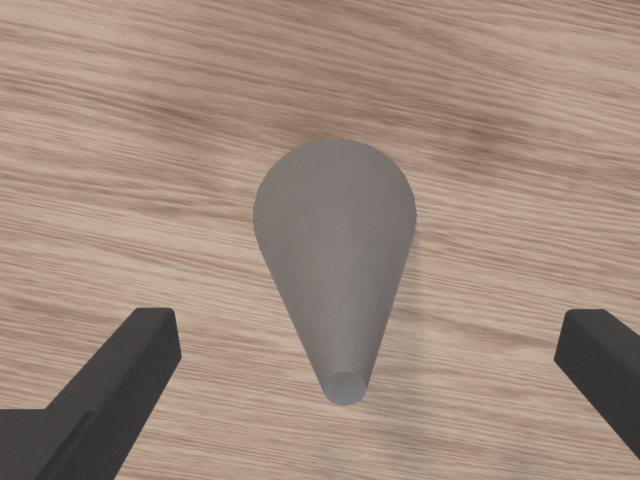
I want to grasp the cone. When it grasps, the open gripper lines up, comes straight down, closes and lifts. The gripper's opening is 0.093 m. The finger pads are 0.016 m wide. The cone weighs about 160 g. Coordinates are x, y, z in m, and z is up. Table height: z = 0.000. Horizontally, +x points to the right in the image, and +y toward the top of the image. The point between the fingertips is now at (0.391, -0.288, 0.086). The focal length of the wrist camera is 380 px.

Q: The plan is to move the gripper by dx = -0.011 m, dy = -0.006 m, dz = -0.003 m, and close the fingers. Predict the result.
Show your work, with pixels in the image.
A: Open fingertips: (144, 345) and (504, 347)
Their height above the table: 0.084 m
Way in: clear.
The fingers overlap it by 0.023 m from their tips.
Width at the pads: 0.021 m
Once gripped, the pads press on it about 15° from head-on.
Weight: about 160 g
Center of mass: (335, 246), 0.005 m horizontally from the middle of where it's gripped
The pads can hold that.
Answer: It's held firmly, and lifts cleanly.

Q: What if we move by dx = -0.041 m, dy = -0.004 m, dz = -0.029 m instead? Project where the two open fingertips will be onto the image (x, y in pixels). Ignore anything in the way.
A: (87, 290) and (373, 291)

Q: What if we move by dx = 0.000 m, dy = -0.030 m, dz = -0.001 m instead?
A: (194, 422) and (531, 424)

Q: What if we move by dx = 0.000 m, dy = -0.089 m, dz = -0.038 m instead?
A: (239, 459) and (459, 462)

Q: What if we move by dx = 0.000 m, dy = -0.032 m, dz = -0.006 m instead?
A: (200, 415) and (521, 418)

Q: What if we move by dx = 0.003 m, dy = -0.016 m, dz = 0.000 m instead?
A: (196, 384) and (555, 387)

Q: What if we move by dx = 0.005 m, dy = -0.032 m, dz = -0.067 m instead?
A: (254, 307) and (466, 308)

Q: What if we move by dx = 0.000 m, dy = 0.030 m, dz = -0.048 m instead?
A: (219, 176) and (495, 176)
